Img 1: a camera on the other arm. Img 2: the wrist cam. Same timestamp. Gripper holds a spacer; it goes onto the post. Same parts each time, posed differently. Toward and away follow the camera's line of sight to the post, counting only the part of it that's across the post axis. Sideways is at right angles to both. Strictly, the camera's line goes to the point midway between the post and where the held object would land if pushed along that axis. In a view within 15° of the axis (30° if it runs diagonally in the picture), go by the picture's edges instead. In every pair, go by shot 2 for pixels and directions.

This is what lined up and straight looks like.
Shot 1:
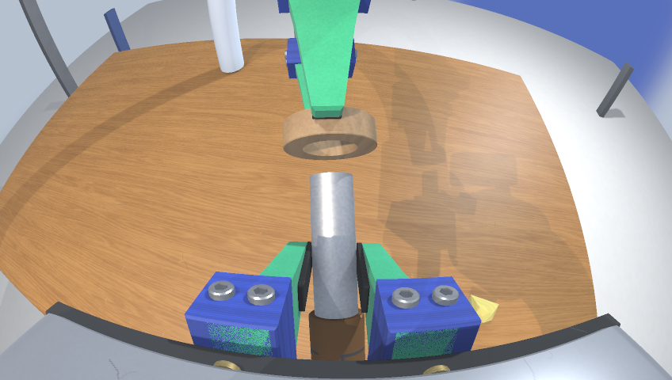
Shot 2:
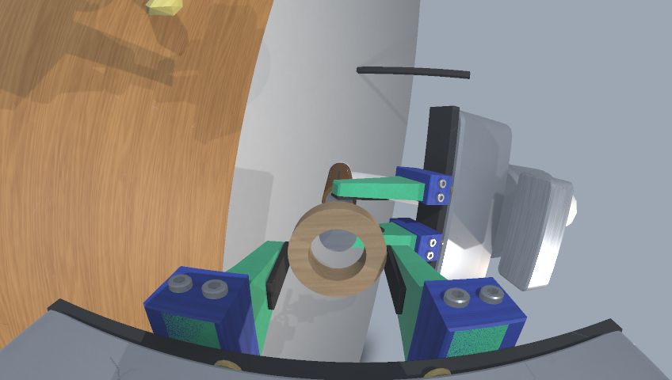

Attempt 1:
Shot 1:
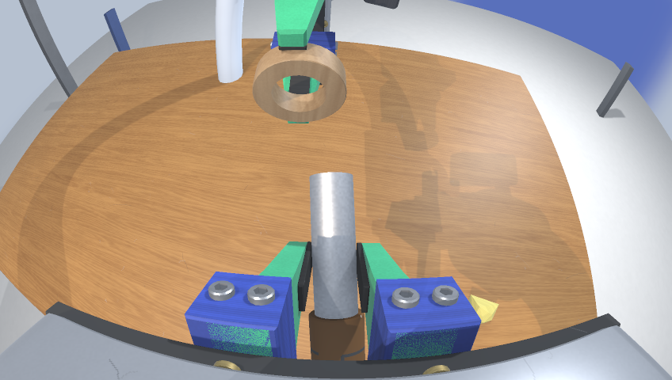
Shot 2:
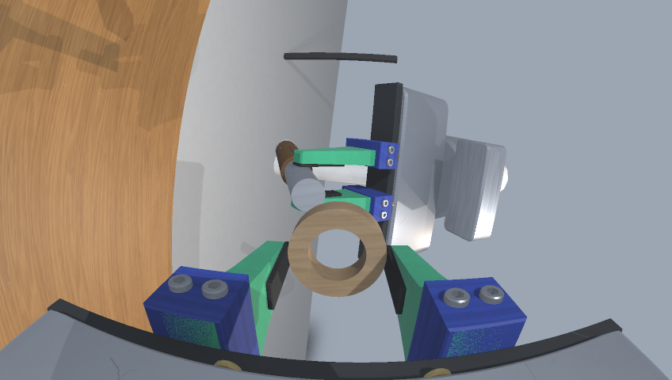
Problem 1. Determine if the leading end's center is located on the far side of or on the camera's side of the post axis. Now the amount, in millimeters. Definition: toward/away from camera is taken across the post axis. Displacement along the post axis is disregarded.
13.7 mm to the far side
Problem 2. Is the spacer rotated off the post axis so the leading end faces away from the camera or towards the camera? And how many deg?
9 degrees away

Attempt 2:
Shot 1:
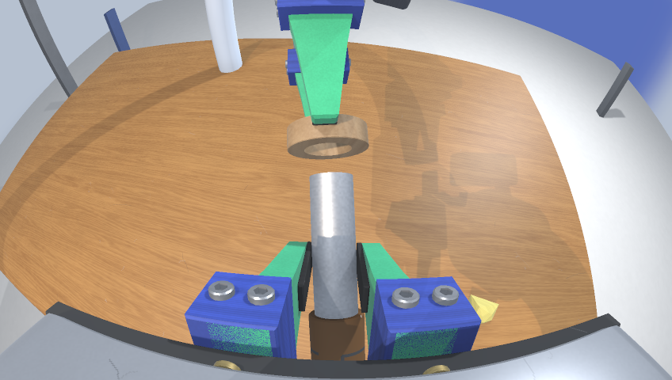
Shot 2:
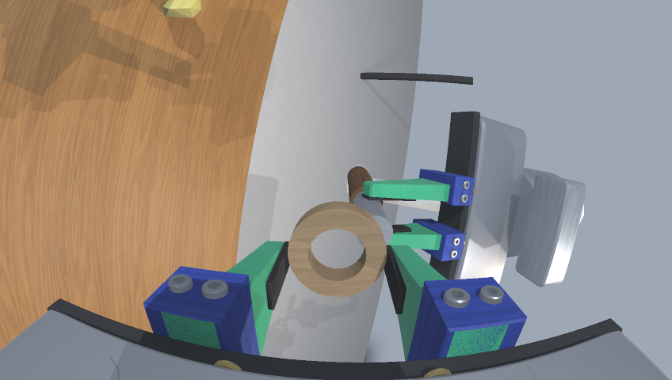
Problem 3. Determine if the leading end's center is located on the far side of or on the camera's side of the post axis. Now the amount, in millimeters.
2.7 mm to the camera's side
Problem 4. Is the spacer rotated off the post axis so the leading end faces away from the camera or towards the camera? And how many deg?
1 degree towards

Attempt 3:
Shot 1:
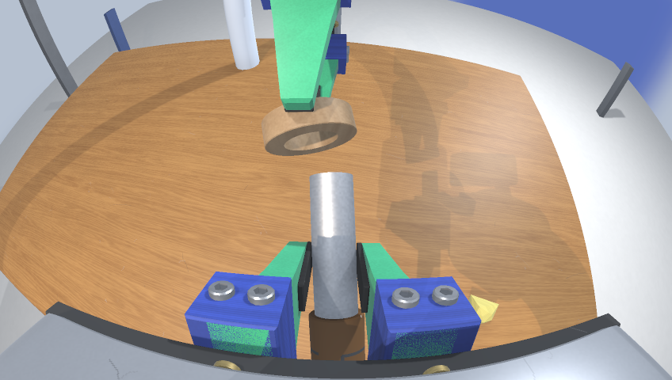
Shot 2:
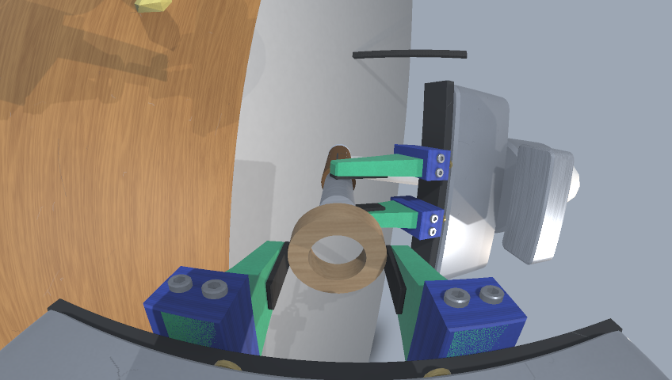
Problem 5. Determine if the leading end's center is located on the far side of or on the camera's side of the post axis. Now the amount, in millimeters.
7.3 mm to the far side
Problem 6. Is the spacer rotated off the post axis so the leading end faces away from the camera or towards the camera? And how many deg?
9 degrees towards
